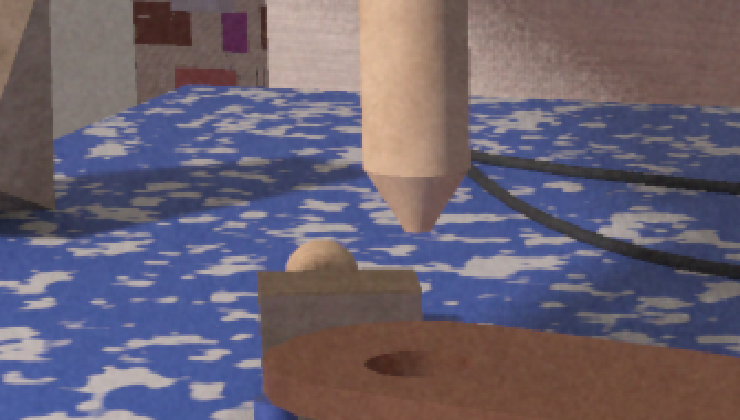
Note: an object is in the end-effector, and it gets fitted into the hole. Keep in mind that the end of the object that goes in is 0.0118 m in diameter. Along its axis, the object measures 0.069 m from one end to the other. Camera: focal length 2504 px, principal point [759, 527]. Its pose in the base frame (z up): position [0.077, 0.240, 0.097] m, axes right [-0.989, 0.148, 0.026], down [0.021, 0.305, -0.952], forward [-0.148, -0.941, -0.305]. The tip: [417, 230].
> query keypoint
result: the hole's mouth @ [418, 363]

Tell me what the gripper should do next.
It's lined up and straight, so slide it straight in.
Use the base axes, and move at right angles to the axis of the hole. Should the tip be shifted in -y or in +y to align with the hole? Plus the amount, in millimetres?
+y, 0.1 mm
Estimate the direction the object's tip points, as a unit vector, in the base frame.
[0.00, 0.00, -1.00]
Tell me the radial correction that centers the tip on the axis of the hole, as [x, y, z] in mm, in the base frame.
[0.2, 0.1, 0.0]
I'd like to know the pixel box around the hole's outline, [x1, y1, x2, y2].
[364, 350, 472, 376]
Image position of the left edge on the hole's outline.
[364, 364]
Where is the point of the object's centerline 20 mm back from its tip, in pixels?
[414, 50]
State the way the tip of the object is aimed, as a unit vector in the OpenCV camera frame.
[-0.02, 0.95, 0.31]
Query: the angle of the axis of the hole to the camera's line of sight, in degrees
76°
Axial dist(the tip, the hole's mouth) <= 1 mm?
No
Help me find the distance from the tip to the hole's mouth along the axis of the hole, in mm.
15.3 mm
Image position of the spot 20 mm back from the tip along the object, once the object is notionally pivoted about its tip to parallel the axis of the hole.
[414, 50]
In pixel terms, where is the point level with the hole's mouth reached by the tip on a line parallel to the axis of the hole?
[420, 363]
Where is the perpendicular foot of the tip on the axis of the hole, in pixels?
[416, 230]
